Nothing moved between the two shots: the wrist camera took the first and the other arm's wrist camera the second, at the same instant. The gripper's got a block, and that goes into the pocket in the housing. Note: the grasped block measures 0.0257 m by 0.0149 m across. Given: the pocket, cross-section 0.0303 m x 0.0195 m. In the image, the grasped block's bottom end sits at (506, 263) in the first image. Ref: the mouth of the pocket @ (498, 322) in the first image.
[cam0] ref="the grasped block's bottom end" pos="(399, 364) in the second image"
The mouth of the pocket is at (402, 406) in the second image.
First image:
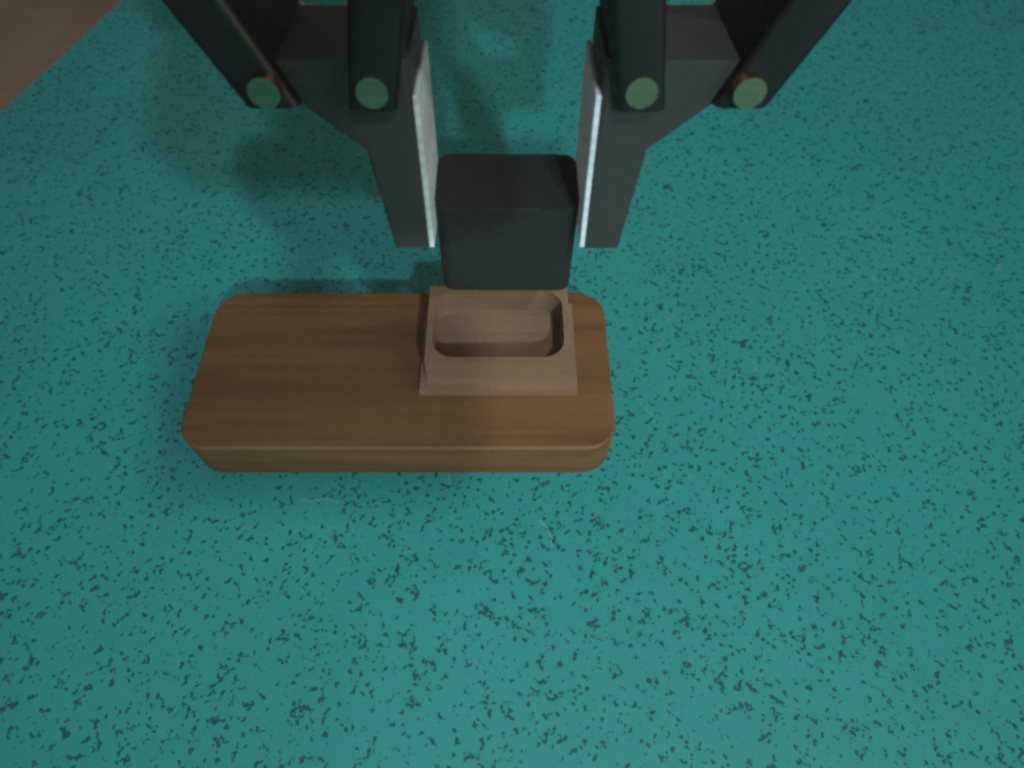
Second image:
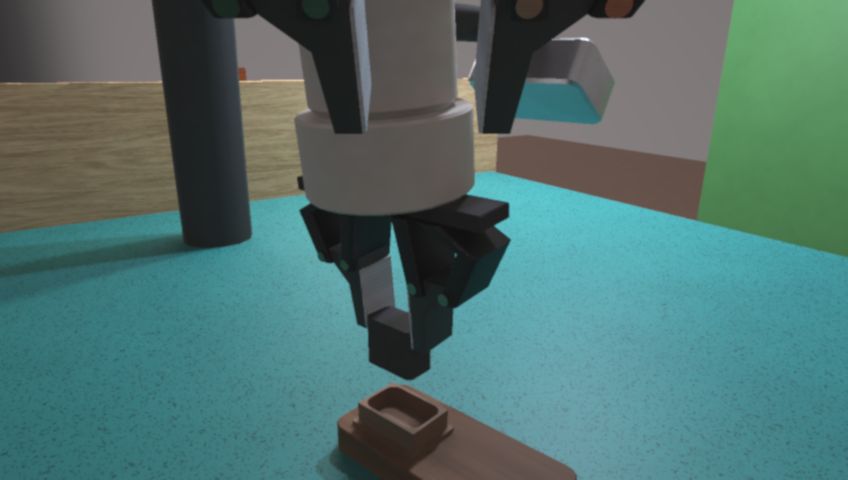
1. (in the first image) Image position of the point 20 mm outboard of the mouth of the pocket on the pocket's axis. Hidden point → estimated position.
(497, 263)

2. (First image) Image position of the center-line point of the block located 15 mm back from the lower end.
(506, 208)

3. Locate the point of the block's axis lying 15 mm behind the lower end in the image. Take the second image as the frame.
(398, 333)

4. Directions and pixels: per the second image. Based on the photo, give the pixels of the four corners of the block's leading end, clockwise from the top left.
(366, 360), (390, 348), (433, 367), (409, 382)

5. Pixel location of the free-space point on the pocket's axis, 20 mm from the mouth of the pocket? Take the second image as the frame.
(402, 366)

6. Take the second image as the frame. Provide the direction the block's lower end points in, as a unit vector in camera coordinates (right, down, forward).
[0.00, 0.95, 0.31]

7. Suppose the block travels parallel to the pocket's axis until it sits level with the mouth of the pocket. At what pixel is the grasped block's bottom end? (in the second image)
(399, 404)

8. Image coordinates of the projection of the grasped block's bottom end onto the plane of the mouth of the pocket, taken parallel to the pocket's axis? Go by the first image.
(506, 322)

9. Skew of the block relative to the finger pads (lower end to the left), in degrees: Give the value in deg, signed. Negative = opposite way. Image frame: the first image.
0

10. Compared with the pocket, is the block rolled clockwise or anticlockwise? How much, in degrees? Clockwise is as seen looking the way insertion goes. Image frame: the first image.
0°

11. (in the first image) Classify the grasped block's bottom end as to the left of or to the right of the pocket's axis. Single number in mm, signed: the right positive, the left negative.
2

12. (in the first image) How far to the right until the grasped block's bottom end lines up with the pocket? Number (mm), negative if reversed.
-2

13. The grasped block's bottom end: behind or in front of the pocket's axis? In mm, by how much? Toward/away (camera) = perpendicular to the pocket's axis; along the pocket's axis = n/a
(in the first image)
0 mm

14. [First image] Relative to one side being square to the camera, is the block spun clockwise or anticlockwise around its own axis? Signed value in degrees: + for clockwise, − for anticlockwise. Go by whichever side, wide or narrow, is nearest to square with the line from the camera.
0

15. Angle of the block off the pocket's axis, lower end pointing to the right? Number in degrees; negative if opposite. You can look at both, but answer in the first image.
0
